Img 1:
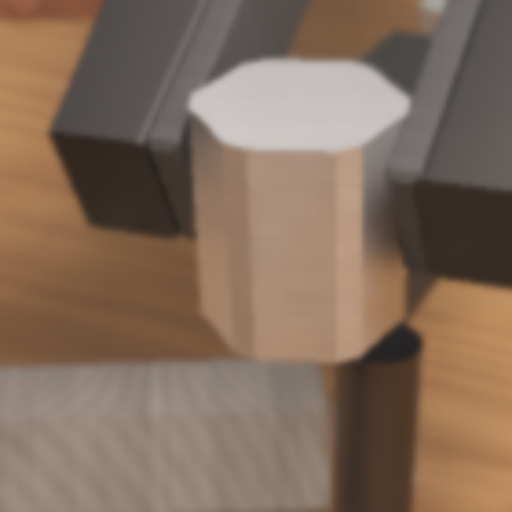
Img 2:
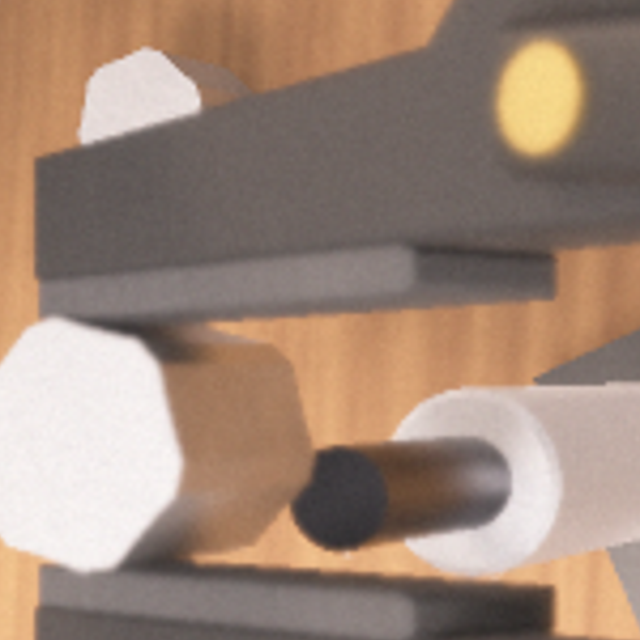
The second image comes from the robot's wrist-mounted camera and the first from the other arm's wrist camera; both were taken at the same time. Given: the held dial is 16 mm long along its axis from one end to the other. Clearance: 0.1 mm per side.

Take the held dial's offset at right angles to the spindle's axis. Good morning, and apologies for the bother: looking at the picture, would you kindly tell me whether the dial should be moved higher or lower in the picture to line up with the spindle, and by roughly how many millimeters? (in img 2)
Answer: Lower, by 4 mm
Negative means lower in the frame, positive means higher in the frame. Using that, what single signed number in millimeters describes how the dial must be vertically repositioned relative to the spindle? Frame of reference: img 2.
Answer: -4 mm
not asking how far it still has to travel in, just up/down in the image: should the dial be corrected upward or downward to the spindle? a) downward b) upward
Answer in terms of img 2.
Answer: a
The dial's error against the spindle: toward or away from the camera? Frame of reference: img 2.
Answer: Away
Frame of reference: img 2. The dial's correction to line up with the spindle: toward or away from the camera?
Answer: Toward
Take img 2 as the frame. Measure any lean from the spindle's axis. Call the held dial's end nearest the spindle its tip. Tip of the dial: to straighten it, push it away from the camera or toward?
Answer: Away
